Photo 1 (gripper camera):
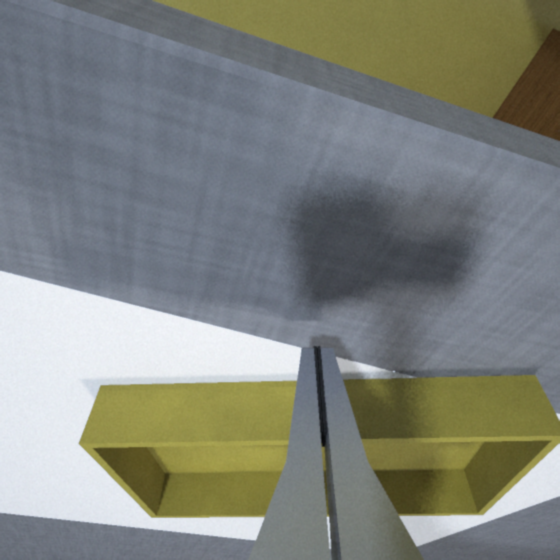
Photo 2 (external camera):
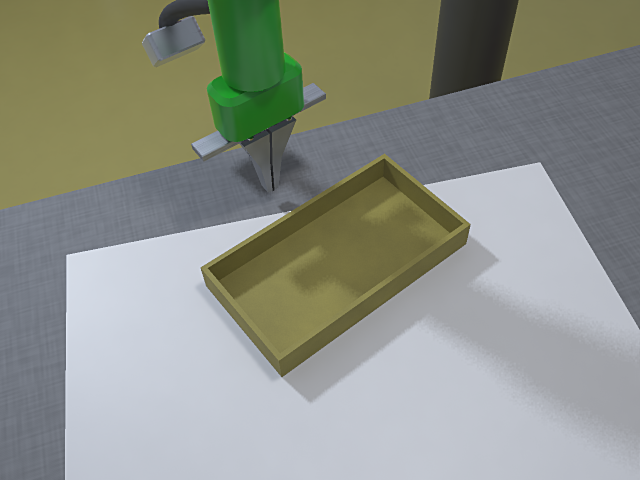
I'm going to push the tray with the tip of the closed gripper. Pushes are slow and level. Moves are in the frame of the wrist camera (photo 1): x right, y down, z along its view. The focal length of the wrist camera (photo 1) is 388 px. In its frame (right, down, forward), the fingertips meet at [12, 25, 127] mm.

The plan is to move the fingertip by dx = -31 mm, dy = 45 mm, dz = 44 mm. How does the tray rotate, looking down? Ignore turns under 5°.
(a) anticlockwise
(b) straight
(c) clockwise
a
